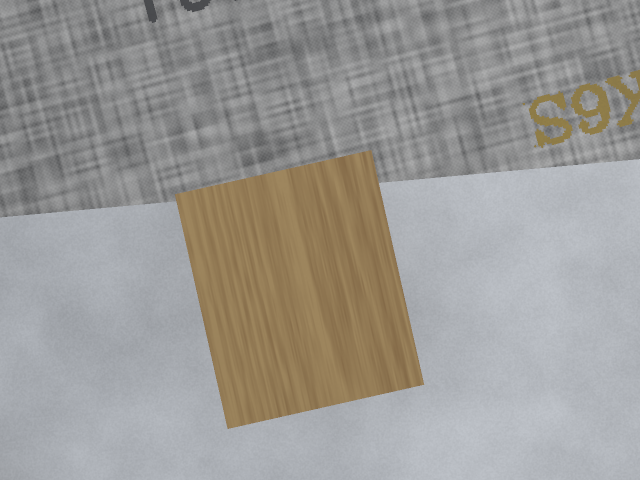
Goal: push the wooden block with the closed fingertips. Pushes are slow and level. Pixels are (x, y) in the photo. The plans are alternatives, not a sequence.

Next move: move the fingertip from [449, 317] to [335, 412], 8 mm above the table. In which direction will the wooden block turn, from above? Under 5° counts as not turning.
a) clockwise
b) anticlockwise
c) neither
a

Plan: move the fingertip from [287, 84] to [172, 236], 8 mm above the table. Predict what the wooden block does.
It slides, and turns counterclockwise by about 25° (seen from above).

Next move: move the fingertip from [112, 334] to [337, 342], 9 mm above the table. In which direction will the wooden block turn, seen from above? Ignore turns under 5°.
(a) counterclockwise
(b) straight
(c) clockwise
a

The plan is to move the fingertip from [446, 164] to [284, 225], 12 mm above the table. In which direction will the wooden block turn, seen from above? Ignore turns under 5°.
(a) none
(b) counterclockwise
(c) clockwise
b
